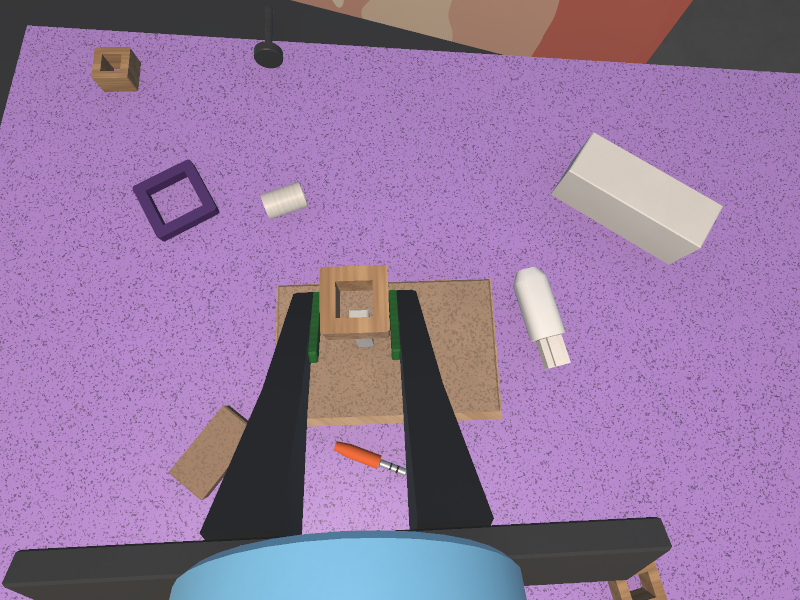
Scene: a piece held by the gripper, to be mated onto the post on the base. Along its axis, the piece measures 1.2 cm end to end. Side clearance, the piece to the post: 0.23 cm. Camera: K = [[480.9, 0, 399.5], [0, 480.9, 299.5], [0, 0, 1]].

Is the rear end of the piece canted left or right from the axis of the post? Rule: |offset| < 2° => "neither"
neither

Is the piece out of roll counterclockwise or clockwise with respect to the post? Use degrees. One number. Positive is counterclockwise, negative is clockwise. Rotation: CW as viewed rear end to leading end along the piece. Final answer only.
0

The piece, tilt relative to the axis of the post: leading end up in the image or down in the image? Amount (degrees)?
0°

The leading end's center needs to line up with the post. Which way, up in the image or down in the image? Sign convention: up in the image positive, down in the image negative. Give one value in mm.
-2.1

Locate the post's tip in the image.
(358, 318)

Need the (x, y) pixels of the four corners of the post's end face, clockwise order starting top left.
(350, 310), (366, 310), (366, 325), (350, 326)

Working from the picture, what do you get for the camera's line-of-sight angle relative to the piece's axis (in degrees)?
12°

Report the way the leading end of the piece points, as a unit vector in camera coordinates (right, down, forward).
[-0.01, 0.22, 0.98]

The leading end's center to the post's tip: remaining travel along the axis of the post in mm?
Can't tell exactly when looking along the axis: probably 4 to 21 mm. A look from the side would help.

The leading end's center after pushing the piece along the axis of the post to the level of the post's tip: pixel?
(358, 311)

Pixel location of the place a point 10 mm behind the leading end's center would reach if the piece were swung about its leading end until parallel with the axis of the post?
(355, 300)
